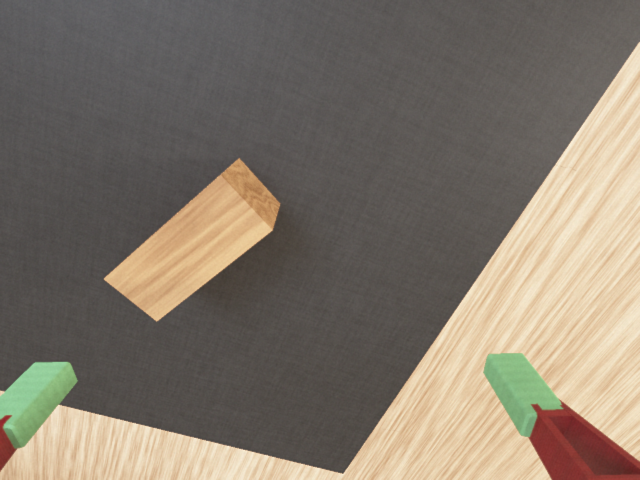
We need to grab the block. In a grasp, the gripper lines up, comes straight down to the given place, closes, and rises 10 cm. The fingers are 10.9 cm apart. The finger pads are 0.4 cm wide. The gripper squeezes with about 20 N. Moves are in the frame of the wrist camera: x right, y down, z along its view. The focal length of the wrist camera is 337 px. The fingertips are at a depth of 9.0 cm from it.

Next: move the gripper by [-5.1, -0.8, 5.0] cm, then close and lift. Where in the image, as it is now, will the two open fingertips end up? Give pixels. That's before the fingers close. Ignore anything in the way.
[39, 304] and [304, 299]

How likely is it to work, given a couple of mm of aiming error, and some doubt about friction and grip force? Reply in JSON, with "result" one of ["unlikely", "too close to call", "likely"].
{"result": "unlikely"}
